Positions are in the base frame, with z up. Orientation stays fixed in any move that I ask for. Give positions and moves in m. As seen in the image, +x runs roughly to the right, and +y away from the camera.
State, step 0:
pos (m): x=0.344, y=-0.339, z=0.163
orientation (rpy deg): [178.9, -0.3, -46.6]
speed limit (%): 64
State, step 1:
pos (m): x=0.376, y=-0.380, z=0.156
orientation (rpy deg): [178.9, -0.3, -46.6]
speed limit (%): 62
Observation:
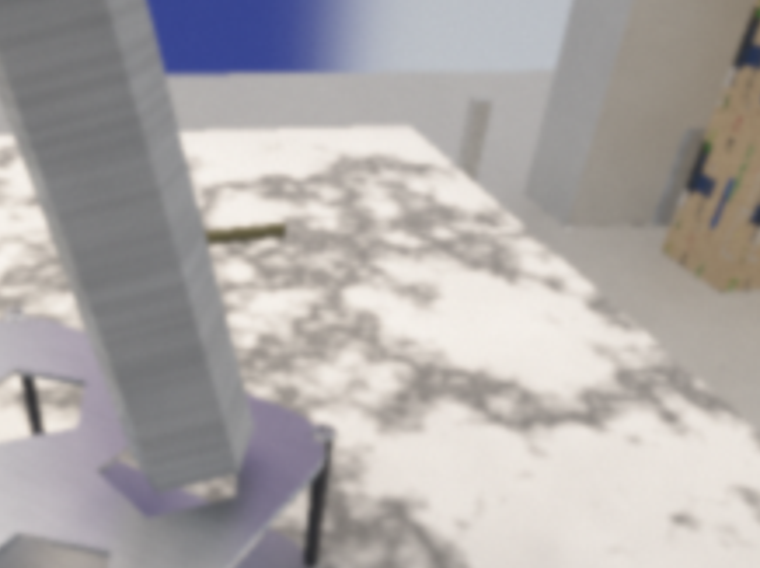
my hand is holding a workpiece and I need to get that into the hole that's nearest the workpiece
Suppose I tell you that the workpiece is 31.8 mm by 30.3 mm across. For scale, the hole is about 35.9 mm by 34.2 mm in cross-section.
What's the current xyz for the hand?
x=0.376, y=-0.380, z=0.156
